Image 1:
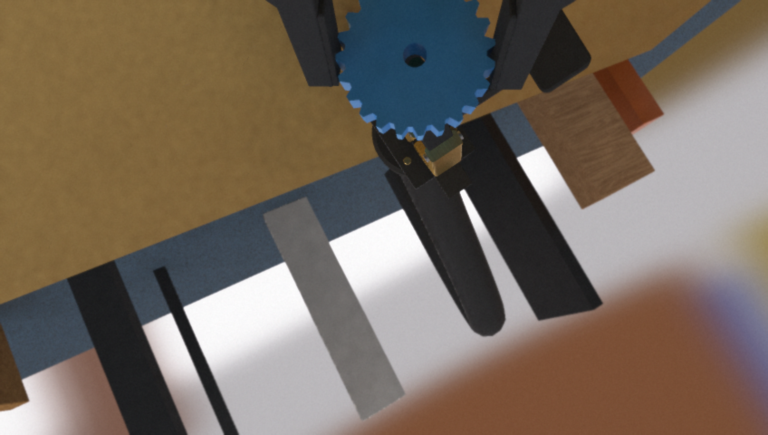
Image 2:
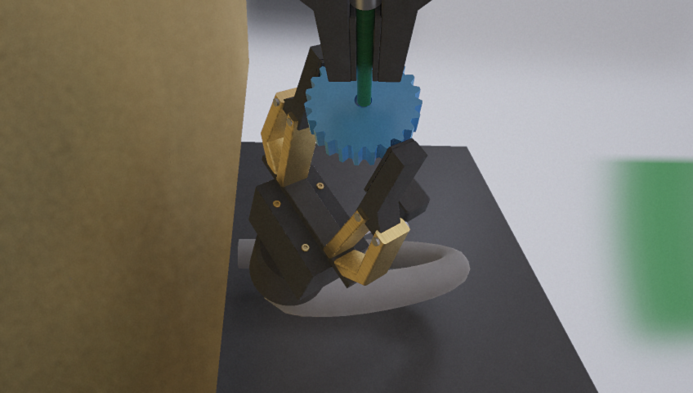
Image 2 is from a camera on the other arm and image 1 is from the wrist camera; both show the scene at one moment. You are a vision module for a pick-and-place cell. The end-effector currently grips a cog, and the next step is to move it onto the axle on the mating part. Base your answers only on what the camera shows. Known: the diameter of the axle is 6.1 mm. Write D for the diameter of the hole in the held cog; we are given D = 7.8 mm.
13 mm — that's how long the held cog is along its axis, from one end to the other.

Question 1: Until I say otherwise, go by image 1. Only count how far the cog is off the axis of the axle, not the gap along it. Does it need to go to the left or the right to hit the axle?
right
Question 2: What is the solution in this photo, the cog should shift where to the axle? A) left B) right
B
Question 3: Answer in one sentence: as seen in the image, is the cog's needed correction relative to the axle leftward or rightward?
Its needed correction is rightward.
